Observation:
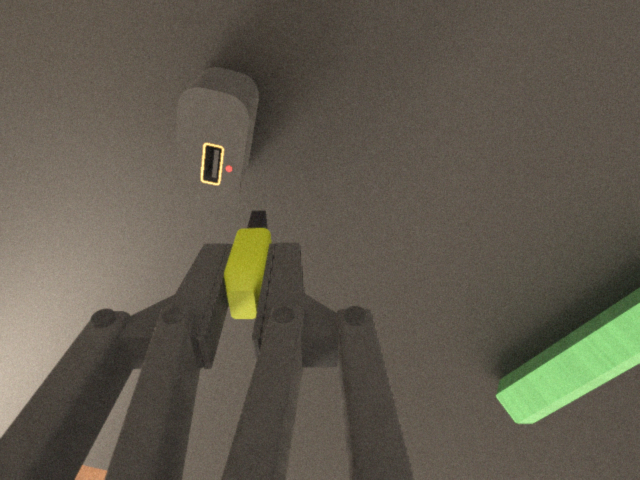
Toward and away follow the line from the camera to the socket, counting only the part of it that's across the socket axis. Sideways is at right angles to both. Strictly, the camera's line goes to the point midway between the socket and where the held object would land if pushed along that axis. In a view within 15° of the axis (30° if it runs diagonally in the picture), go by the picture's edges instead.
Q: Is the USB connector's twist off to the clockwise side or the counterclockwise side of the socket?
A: counterclockwise
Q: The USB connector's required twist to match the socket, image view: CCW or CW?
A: CW
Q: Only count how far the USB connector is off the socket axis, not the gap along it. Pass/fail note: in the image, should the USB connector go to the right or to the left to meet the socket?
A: To the left
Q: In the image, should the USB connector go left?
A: Yes
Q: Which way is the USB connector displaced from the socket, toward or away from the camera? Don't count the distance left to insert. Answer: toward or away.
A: away
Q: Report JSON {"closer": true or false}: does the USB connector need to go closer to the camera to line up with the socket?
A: {"closer": true}
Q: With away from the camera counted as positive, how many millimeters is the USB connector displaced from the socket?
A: 10.7 mm
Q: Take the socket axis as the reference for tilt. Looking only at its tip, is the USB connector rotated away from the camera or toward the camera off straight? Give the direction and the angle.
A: Away from the camera, 2°
